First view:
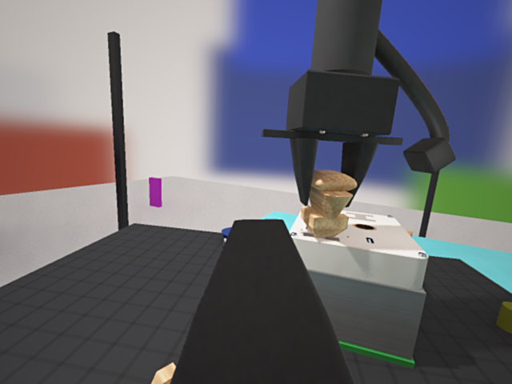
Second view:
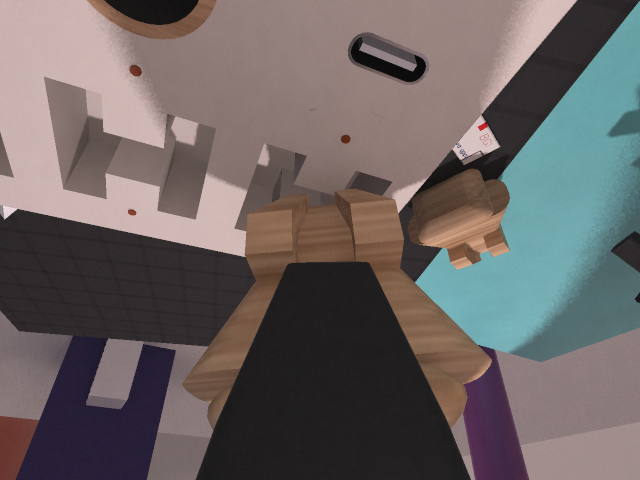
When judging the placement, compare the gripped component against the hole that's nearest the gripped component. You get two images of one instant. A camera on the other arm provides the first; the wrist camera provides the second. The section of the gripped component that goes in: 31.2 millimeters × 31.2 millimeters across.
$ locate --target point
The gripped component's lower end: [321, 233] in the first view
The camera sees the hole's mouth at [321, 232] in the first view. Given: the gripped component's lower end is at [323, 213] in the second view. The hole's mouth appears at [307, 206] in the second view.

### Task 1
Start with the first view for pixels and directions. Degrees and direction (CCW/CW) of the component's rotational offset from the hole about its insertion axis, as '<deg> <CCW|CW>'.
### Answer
27 CCW

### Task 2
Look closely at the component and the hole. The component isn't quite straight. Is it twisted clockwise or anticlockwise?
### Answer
anticlockwise

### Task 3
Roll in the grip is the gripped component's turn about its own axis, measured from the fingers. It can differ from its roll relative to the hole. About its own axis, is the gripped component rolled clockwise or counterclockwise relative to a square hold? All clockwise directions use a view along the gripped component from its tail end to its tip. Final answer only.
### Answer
Counterclockwise

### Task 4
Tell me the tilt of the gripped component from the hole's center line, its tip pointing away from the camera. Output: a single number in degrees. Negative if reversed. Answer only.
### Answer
+3

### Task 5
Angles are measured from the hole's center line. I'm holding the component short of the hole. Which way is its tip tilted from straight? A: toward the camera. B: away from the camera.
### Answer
B

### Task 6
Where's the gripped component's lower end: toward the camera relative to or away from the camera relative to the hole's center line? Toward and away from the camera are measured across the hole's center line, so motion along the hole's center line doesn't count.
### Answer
Toward

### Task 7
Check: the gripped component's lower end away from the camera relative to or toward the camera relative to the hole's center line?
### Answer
Toward

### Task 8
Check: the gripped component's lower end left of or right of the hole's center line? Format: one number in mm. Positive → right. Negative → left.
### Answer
0

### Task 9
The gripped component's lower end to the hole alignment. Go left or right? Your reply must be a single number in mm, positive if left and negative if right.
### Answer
0
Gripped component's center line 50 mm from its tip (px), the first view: [327, 180]
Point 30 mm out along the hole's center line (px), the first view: [325, 201]
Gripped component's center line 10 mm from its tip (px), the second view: [326, 245]
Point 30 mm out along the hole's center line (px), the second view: [305, 313]
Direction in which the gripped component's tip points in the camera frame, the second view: [-0.05, -0.81, 0.59]
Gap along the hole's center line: 1 mm
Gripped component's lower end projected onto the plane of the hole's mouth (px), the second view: [323, 211]
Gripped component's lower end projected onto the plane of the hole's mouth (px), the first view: [321, 234]
